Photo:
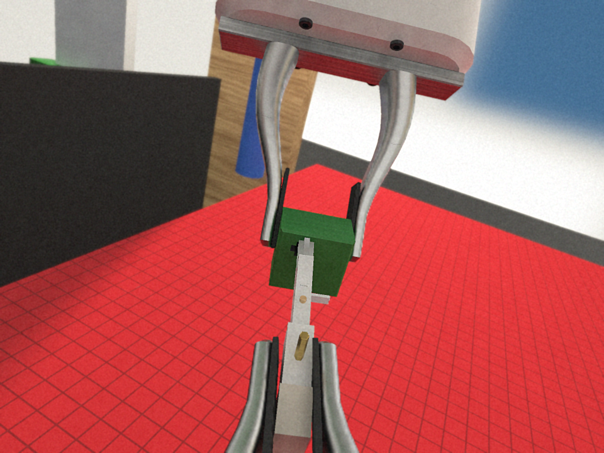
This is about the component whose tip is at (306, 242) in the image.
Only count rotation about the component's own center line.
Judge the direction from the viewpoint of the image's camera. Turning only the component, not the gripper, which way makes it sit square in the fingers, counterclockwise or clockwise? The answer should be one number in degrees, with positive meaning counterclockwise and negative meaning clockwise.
7
